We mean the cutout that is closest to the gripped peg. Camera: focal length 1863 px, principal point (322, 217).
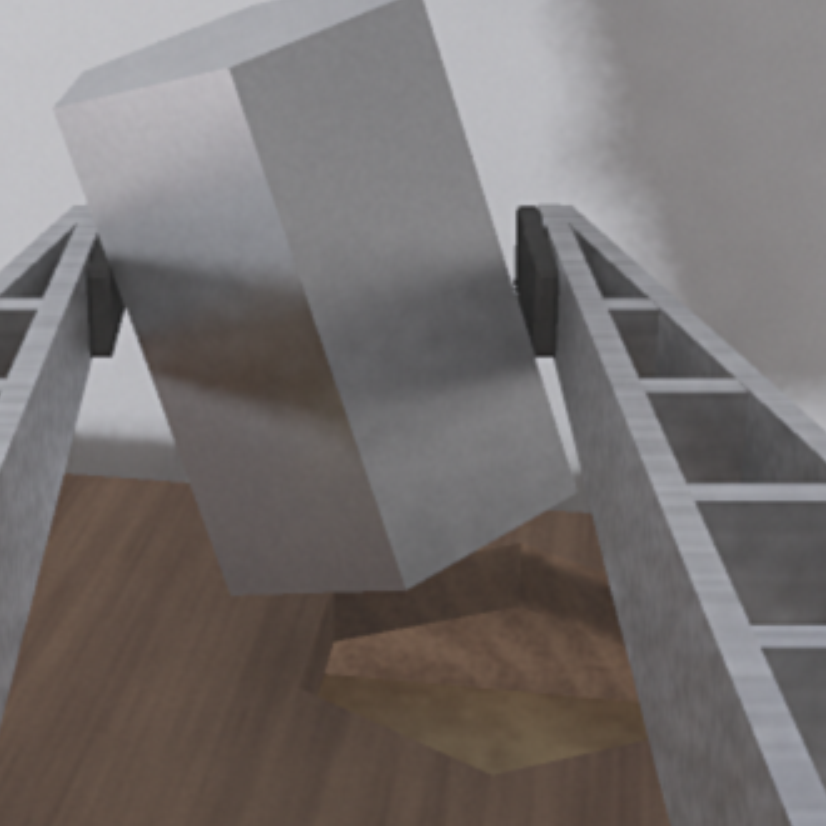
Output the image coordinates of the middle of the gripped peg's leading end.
(399, 503)

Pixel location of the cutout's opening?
(508, 645)

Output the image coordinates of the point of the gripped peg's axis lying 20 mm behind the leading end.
(335, 312)

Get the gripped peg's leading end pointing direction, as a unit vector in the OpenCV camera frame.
[0.31, 0.92, 0.23]

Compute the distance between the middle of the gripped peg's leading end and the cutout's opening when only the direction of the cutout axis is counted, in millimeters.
15.0

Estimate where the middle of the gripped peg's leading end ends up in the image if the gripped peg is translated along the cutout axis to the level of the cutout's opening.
(396, 642)

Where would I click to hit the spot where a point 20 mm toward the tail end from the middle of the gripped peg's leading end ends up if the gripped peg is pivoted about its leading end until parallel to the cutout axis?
(403, 306)

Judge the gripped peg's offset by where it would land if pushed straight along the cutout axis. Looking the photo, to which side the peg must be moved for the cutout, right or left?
Right

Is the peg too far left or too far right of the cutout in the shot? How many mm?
Left, 10.9 mm

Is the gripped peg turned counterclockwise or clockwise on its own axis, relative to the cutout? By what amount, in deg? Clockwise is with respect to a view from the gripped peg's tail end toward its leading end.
9° counterclockwise

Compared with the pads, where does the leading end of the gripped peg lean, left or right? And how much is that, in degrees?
18° right

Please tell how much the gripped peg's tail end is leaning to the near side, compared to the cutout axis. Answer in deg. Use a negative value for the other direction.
-2

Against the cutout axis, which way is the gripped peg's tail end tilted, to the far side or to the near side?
Far side

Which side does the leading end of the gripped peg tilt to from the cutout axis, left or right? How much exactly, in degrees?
19° right

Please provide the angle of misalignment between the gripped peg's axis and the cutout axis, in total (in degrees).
19
